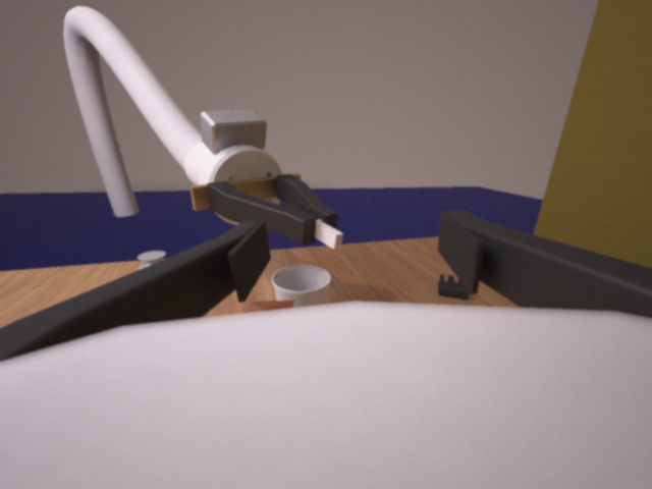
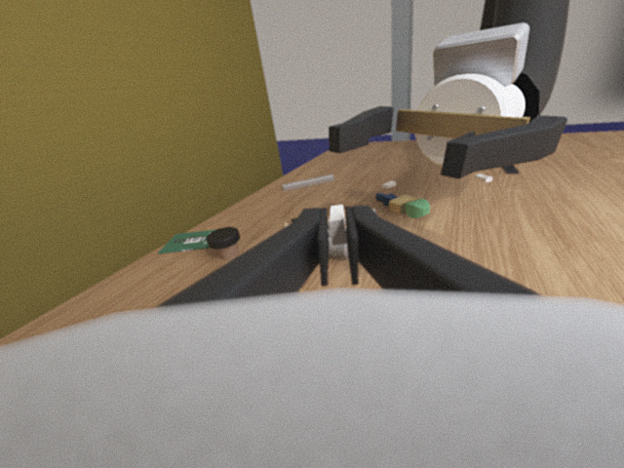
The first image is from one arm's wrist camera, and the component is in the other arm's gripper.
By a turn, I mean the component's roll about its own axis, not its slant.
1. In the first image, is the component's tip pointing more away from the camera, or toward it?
toward
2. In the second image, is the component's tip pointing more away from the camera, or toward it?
away
